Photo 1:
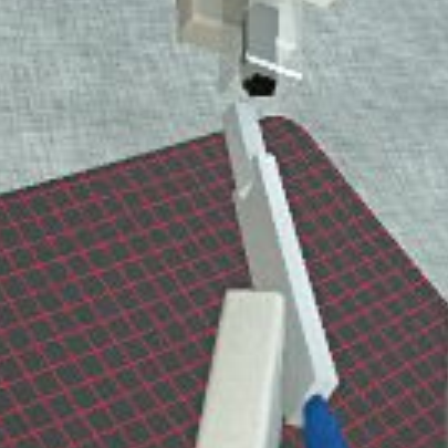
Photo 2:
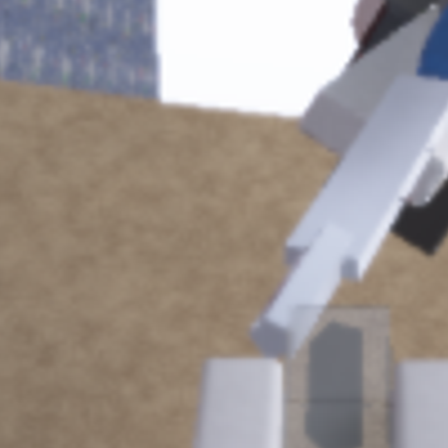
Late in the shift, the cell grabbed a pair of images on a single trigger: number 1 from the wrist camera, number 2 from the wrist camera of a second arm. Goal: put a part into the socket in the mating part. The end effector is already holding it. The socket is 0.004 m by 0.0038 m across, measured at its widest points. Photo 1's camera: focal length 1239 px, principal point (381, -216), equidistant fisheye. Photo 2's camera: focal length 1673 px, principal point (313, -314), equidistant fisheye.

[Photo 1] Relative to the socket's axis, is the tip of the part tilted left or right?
Left

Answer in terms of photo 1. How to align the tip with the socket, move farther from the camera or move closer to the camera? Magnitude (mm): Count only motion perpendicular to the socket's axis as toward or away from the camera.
Closer, 4.1 mm

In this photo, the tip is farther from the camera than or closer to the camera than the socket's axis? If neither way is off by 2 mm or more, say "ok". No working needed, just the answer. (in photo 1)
Farther

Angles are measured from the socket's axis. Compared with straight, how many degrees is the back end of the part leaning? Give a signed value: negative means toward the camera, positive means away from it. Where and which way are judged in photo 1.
-15°

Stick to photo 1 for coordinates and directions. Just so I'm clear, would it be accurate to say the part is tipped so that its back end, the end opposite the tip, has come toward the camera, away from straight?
Yes

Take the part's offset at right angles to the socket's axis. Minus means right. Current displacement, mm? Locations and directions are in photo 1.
2.2 mm
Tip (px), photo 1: (238, 114)
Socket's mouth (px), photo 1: (259, 86)
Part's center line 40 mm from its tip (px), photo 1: (307, 387)
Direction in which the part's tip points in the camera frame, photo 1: [-0.23, -0.35, 0.91]
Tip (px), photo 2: (272, 340)
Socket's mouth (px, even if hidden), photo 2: (338, 343)
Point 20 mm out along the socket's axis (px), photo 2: (340, 208)
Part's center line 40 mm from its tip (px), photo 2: (424, 96)
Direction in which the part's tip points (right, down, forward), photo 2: [-0.32, 0.22, -0.92]
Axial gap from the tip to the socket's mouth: 0.6 mm
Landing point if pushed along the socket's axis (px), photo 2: (272, 345)
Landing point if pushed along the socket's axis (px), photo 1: (238, 109)
